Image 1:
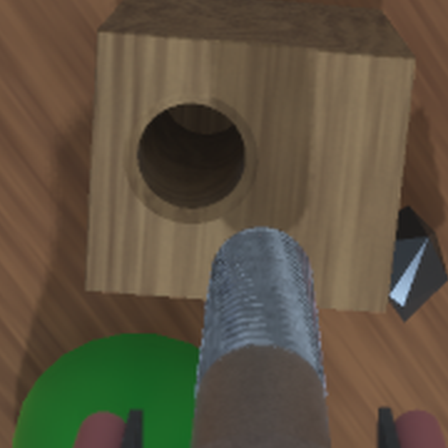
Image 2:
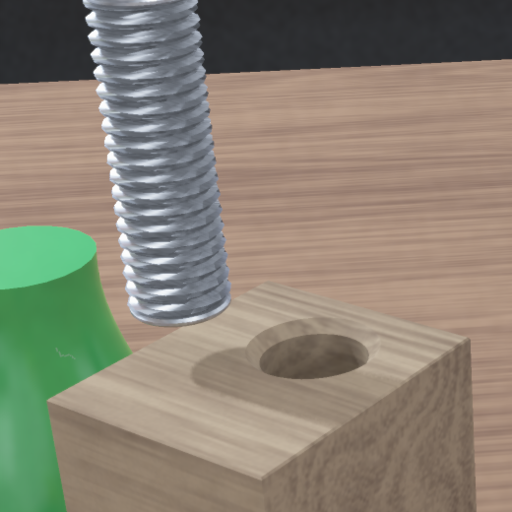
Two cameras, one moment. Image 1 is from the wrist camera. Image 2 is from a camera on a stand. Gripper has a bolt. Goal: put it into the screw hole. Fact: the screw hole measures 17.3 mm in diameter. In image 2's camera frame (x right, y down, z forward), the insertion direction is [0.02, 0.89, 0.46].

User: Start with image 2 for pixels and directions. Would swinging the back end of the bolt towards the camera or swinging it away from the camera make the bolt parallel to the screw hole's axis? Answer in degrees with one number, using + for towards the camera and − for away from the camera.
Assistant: 0.0

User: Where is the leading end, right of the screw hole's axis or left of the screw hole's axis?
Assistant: Left
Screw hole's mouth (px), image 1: [191, 159]
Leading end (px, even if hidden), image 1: [261, 273]
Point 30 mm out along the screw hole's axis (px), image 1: [179, 211]
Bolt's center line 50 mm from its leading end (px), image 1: [260, 408]
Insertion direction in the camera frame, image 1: [-0.05, -0.27, 0.96]
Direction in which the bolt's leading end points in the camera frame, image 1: [-0.05, -0.27, 0.96]
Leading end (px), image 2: [181, 306]
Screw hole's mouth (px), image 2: [313, 347]
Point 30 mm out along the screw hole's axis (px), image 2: [297, 167]
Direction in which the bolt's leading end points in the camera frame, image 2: [0.02, 0.89, 0.46]
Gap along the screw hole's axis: 8.5 mm
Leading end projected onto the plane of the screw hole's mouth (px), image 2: [187, 355]
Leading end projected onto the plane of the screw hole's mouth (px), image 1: [261, 256]

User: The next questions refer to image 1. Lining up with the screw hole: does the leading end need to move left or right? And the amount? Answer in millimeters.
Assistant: Left, 12.6 mm
